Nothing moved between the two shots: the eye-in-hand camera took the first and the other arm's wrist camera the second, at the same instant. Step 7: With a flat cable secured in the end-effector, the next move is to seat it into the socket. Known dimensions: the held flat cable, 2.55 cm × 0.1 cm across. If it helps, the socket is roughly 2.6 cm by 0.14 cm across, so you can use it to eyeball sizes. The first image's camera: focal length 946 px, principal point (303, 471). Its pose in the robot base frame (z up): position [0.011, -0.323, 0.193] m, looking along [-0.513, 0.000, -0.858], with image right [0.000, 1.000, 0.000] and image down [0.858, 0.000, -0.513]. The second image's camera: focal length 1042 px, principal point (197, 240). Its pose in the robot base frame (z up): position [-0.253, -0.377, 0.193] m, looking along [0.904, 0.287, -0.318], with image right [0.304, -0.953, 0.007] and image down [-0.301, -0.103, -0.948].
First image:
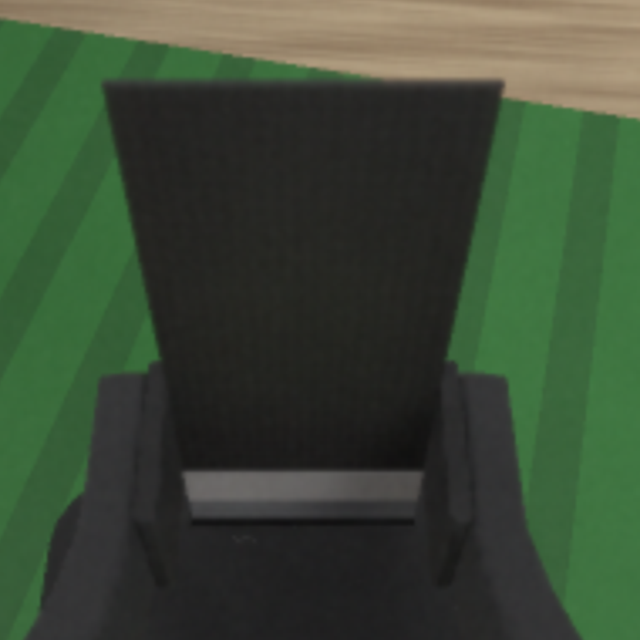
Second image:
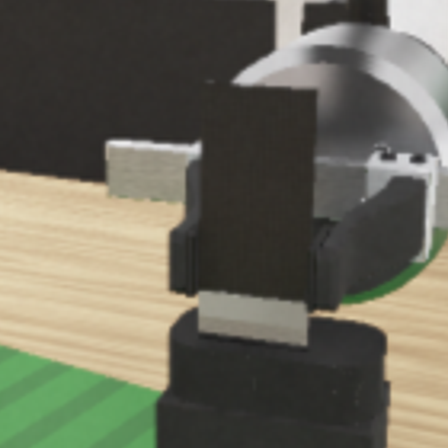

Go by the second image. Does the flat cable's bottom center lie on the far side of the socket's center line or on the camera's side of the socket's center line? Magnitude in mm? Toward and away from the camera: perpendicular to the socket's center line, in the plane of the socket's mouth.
0 mm
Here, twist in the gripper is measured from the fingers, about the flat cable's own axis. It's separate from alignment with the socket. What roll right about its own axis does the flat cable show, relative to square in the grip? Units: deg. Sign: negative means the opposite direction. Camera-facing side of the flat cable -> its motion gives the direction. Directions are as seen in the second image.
0
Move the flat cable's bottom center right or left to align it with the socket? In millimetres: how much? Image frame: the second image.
0 mm
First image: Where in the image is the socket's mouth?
(303, 519)
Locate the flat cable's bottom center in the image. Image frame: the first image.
(303, 514)
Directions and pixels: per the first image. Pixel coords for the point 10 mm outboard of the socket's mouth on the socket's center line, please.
(303, 476)
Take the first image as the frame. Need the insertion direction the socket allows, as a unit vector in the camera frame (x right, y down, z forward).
[0.00, 0.51, 0.86]
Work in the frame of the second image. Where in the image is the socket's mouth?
(251, 342)
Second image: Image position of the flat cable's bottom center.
(252, 337)
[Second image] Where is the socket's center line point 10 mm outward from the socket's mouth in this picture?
(252, 302)
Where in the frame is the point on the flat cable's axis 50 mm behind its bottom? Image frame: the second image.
(257, 121)
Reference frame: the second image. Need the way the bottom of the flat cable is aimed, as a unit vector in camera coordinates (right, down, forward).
[-0.01, 0.95, 0.32]
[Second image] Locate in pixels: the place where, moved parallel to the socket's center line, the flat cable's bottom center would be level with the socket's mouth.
(251, 342)
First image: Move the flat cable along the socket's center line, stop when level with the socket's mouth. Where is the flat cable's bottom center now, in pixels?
(303, 519)
